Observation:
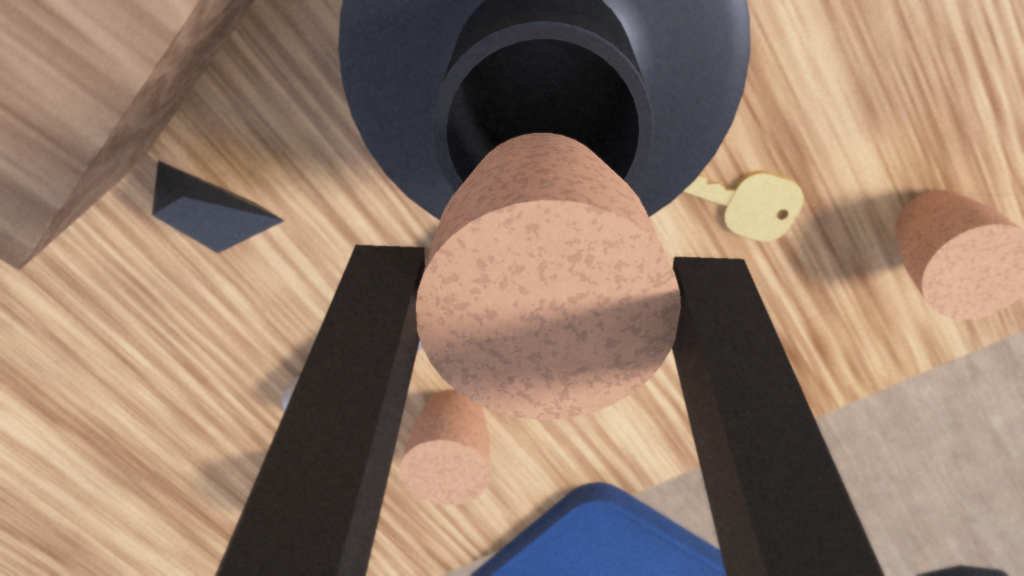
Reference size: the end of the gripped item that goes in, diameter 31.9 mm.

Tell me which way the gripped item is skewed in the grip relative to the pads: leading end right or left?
left

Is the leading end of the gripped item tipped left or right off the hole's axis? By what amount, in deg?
left, 1.7 degrees

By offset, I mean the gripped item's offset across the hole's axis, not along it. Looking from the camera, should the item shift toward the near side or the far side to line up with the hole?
Near side

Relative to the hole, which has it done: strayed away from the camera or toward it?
away

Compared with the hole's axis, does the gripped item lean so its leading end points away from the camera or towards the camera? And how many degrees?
0.0 degrees

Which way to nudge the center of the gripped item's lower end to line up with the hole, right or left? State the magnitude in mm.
right, 0.3 mm

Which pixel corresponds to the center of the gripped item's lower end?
[540, 202]

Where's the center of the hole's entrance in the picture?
[542, 136]

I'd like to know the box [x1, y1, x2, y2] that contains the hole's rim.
[447, 39, 638, 222]

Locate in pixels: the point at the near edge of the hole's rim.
[542, 39]

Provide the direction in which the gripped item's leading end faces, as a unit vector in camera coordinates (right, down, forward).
[0.00, -0.53, 0.85]

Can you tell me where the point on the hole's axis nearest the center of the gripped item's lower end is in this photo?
[542, 158]

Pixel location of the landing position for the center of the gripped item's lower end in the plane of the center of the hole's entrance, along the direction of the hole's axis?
[540, 178]

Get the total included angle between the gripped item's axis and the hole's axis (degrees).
1.7 degrees

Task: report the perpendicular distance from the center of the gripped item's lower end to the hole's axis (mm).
7.8 mm
